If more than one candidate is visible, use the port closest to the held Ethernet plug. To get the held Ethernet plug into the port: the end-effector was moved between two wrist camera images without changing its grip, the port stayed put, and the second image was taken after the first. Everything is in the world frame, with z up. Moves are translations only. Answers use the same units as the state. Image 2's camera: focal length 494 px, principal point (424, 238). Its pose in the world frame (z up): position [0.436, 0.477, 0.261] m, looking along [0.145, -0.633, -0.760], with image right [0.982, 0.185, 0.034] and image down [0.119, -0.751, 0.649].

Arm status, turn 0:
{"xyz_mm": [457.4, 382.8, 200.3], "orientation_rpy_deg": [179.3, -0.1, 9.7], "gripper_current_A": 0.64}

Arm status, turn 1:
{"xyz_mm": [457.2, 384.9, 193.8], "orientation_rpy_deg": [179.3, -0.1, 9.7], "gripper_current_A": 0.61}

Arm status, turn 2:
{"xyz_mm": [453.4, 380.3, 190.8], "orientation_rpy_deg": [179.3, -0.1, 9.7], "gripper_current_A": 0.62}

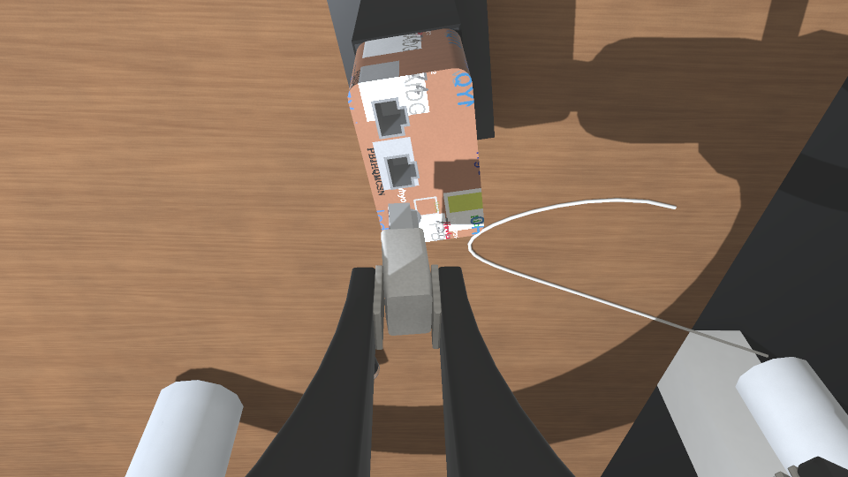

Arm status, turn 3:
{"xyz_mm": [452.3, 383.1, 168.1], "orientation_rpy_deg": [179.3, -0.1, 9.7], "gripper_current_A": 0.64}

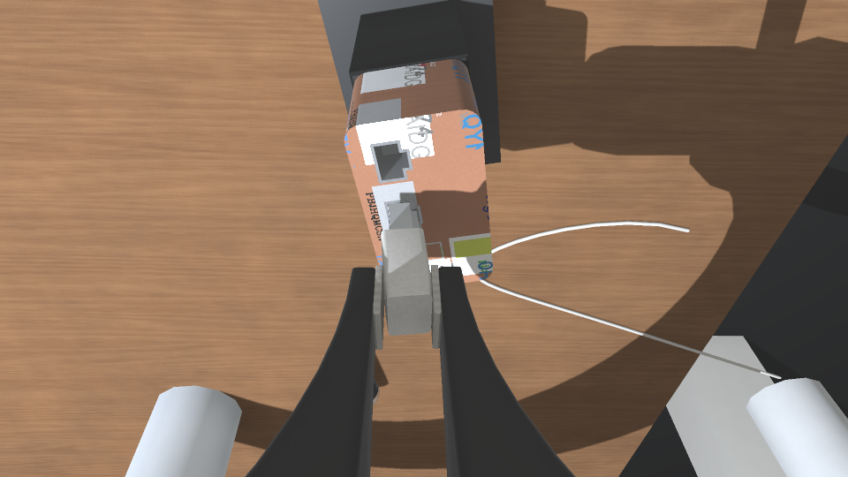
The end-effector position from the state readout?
[452.3, 383.1, 168.1]
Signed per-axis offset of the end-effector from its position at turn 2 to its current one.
[-1.1, 2.8, -22.7]
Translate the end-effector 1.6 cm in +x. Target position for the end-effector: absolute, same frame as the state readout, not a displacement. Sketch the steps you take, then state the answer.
Now at [452.3, 383.1, 168.1]
Move by [16.0, 0.0, 0.0]
x: 452.3 + 16.0 = 468.3
y: 383.1 + 0.0 = 383.1
z: 168.1 + 0.0 = 168.1
=> [468.3, 383.1, 168.1]
